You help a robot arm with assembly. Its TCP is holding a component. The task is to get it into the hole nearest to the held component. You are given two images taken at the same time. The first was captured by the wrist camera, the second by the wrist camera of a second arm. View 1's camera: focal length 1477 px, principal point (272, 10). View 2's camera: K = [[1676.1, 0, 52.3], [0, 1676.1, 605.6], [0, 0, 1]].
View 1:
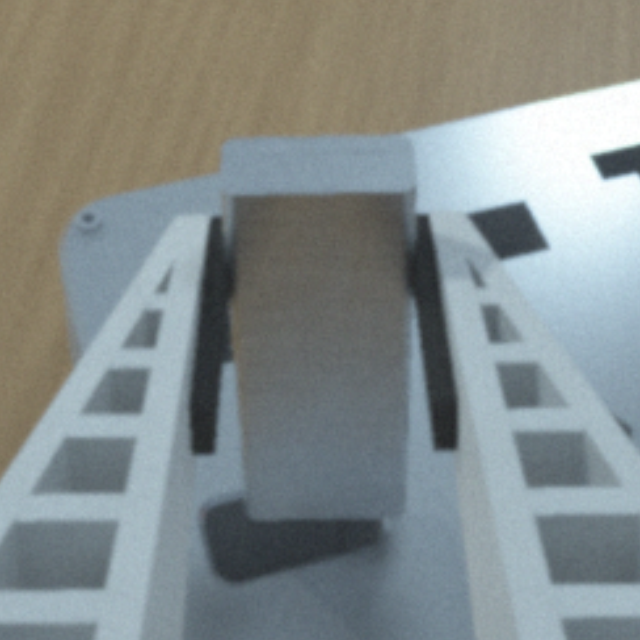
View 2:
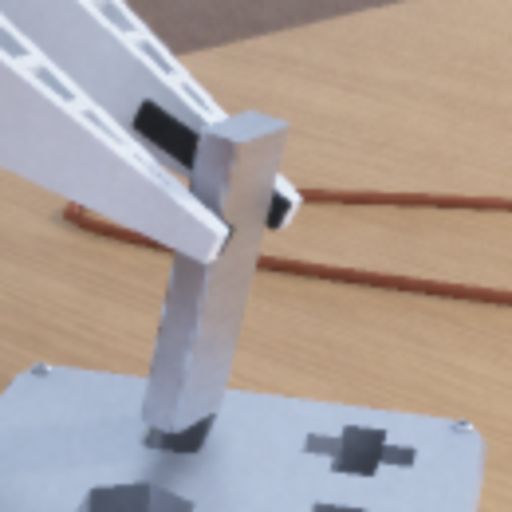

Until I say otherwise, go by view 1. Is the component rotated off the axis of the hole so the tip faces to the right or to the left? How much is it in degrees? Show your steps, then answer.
Tip at (325, 489)
50 mm back along its center line: (319, 213)
If it were straight, that would be at (351, 260)
The difference has a component of 37.4 px to the left
At about 9.31 px/mm, that's 37.4 / 9.31 = 4.0 mm
Its top leans asin(4.0 / 50) = 5° that way, so its tip points to the right
Final answer: 5° right
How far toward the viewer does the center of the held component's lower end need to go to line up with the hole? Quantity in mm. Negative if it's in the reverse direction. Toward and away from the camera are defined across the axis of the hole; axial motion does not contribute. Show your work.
View 1: tip at (325, 489), hole at (294, 521)
View 2: tip at (181, 411), hole at (180, 424)
Let g be the gap along the axis, d the offset away from view 1's camera, and s the offset to the right in view 1
s ≈ 3.6 mm
In view 1 it looks 4.4 mm out along the axis: 0.44 g + 0.9 d - 0.02 s = 4.4
In view 2 it looks 2.6 mm out along the axis: 0.9 g - 0.24 d - 0.35 s = 2.6
Solving: g = 5.0 mm, d = 2.5 mm
Final answer: +2.5
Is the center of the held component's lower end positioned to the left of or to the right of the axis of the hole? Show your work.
Tip at (325, 489), hole at (294, 521)
Gap along the axis ≈ 5.0 mm
Pushed straight in, it lands at (323, 507)
Its miss has a component of 27.4 px to the right
Scale that way ≈ 7.62 px/mm
Offset = 27.4 / 7.62 = 3.6 mm
Final answer: Right
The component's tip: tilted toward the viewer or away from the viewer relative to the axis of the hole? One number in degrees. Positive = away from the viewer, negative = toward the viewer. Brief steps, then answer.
Tip at (325, 489)
50 mm back along its center line: (319, 213)
If it were straight, that would be at (351, 260)
The difference has a component of 45.9 px away from the viewer
At about 7.55 px/mm, that's 45.9 / 7.55 = 6.1 mm
Its top leans asin(6.1 / 50) = 7° that way, so its tip points toward the viewer
Final answer: -7
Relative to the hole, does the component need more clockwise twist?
No.
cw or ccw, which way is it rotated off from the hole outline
cw
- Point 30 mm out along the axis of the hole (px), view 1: (304, 401)
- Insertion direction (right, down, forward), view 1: [-0.03, 0.71, 0.70]
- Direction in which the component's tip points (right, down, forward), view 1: [0.03, 0.80, 0.61]
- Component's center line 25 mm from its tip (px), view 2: (207, 293)
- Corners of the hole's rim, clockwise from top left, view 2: (166, 398), (218, 405), (194, 453), (139, 445)
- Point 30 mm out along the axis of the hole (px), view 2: (189, 282)
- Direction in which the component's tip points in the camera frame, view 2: [-0.16, 0.83, 0.53]
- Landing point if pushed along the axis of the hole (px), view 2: (179, 434)
